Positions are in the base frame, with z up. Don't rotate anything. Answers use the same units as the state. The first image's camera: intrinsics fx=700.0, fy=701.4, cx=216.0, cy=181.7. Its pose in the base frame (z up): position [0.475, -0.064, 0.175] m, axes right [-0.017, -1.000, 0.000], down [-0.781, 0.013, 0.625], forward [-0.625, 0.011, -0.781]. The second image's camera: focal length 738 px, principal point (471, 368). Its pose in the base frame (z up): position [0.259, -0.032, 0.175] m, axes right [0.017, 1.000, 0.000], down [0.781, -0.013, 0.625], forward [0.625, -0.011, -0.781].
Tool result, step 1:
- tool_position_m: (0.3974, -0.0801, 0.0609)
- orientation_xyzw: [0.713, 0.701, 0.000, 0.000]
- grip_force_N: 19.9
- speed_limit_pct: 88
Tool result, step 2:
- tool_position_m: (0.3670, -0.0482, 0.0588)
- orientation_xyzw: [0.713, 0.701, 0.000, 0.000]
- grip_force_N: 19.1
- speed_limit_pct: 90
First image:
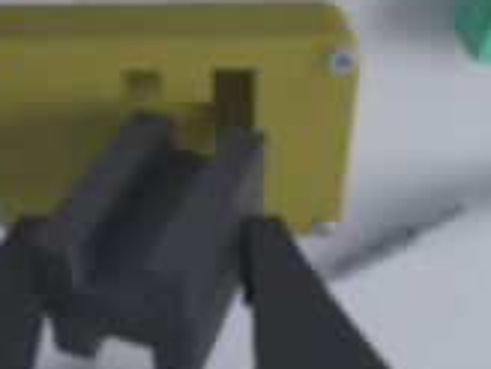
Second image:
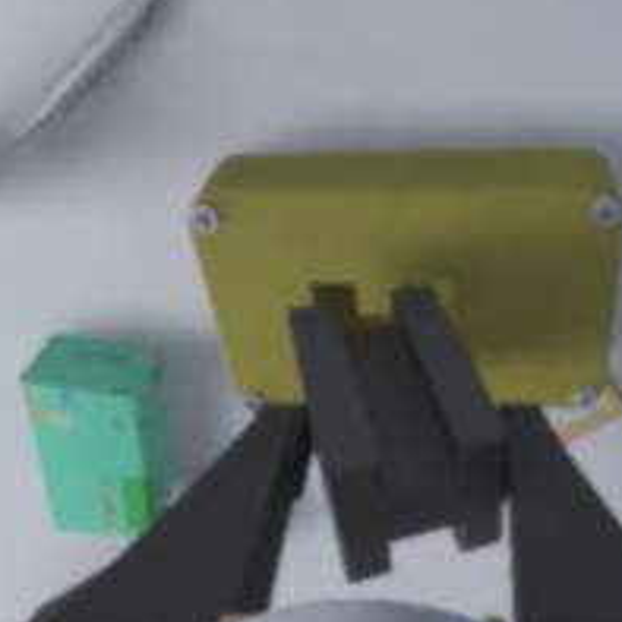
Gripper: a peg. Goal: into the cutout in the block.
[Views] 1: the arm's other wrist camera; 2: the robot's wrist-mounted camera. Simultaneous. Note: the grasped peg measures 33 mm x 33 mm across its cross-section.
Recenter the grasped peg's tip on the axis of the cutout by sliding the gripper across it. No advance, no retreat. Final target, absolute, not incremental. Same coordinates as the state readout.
(0.3729, -0.0446, 0.0588)
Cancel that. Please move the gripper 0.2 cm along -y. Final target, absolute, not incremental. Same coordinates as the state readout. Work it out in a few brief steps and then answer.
Now at (0.3670, -0.0482, 0.0588)
Move by (0.0000, -0.0020, 0.0000)
x: 0.3670 + 0.0000 = 0.3670
y: -0.0482 - 0.0020 = -0.0502
z: 0.0588 + 0.0000 = 0.0588
Answer: (0.3670, -0.0502, 0.0588)
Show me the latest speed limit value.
90%
